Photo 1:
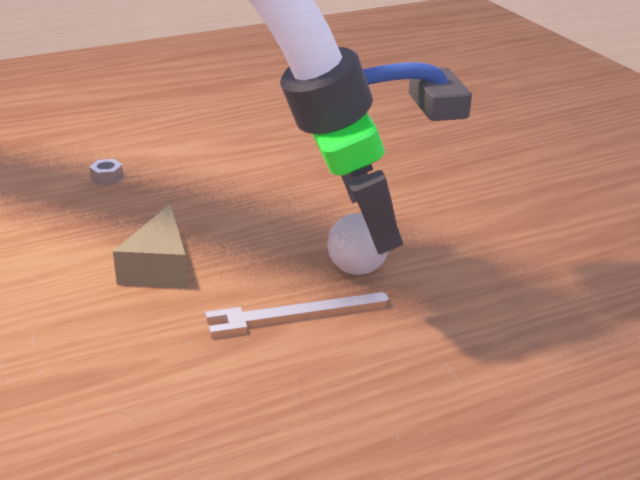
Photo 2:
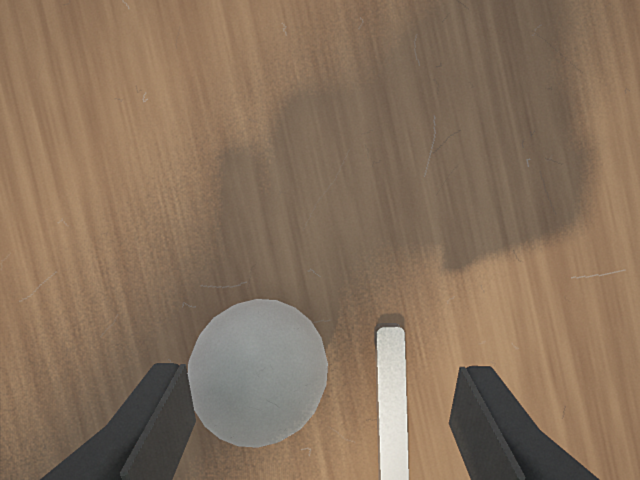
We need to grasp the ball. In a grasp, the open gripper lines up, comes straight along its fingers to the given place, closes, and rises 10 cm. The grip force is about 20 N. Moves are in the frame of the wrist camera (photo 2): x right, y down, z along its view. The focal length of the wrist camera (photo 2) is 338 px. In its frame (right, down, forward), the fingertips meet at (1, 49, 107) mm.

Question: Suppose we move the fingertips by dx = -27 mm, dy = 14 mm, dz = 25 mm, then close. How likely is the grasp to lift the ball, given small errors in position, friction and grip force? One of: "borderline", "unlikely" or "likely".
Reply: borderline

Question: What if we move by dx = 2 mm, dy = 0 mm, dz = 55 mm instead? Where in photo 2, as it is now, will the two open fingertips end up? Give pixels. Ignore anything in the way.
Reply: (239, 341) and (412, 342)

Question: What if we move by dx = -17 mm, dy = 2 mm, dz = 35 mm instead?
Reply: (182, 359) and (379, 360)

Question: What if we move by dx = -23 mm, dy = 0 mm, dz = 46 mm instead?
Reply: (180, 347) and (362, 348)

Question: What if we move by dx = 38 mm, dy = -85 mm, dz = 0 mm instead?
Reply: (310, 124) and (572, 125)
